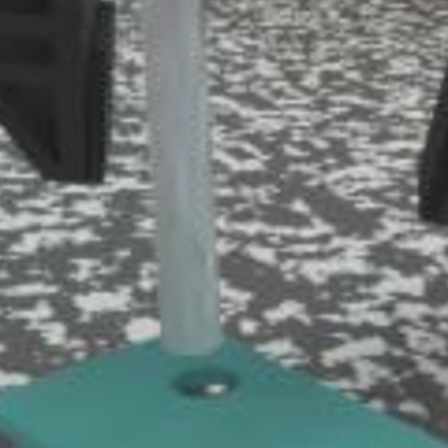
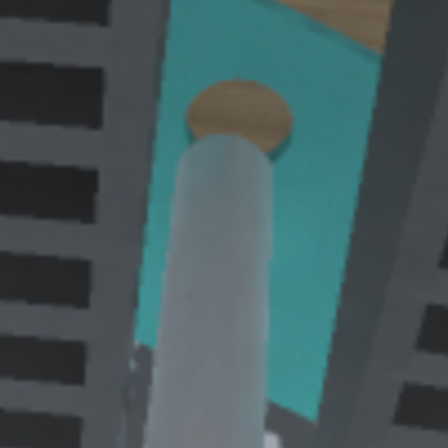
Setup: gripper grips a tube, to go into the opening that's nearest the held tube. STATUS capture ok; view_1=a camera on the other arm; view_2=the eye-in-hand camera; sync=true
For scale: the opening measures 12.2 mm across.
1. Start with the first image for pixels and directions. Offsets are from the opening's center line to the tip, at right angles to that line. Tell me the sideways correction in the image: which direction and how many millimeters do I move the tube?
Right, 2 mm
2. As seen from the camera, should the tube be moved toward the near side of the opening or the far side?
far
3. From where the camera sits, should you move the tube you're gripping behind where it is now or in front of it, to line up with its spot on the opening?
Behind
